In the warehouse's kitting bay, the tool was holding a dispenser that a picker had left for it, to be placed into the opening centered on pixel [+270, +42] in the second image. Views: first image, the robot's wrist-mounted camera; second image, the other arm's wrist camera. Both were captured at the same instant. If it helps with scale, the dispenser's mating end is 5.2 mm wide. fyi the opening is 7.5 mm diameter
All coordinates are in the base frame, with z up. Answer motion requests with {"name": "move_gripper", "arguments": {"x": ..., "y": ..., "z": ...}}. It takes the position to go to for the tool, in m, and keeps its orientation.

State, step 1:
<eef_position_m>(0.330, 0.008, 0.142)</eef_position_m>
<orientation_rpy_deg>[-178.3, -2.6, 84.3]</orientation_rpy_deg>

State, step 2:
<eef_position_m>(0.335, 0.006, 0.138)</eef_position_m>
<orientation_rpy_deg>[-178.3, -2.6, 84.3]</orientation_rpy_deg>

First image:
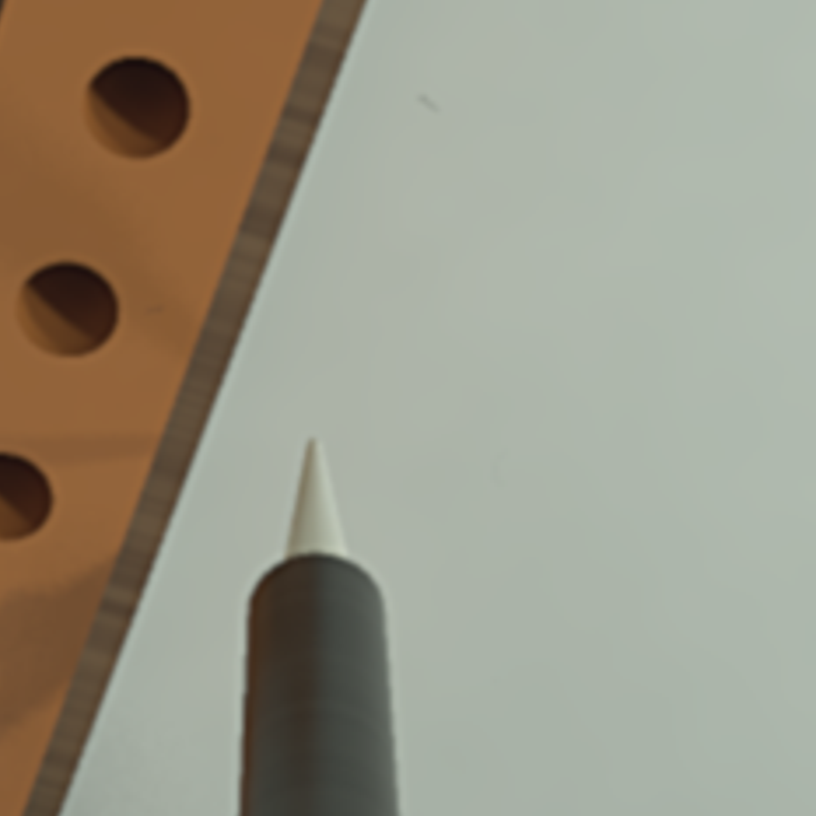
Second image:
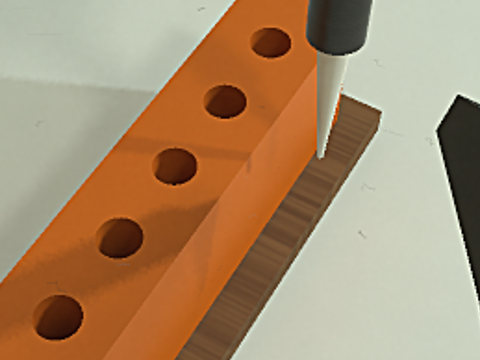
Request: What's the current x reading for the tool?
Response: 0.335 m
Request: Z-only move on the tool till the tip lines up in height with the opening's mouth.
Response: {"name": "move_gripper", "arguments": {"x": 0.335, "y": 0.006, "z": 0.136}}
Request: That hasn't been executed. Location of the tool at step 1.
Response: (0.330, 0.008, 0.142)
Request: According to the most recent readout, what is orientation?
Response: [-178.3, -2.6, 84.3]
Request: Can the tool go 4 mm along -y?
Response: {"name": "move_gripper", "arguments": {"x": 0.335, "y": 0.002, "z": 0.138}}
